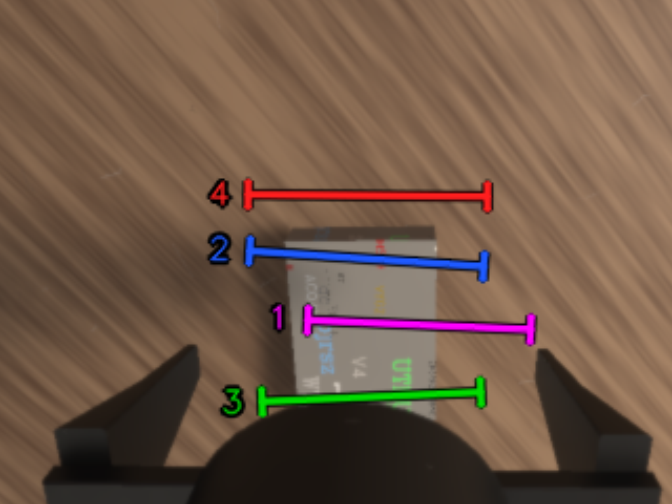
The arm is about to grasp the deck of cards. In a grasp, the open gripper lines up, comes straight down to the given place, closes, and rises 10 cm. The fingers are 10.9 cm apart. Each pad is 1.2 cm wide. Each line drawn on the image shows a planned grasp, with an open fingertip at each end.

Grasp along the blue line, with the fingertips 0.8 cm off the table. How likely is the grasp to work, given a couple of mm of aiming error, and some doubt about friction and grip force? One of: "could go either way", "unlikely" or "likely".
likely
